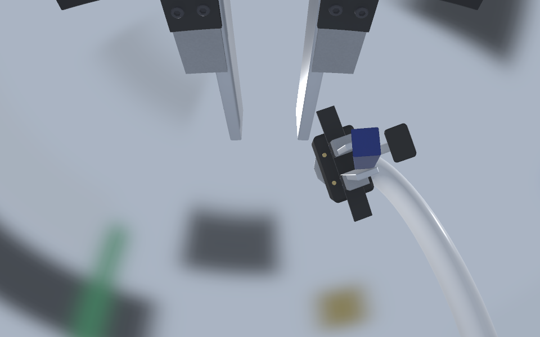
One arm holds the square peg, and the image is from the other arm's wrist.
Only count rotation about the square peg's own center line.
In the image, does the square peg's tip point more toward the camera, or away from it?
toward
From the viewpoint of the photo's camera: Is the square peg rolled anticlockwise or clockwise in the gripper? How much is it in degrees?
16° clockwise
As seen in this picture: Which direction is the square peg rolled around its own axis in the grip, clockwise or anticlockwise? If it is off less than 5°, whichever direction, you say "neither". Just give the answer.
clockwise
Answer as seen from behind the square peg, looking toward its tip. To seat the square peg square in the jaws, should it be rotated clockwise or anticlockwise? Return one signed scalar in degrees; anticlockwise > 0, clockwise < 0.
-16
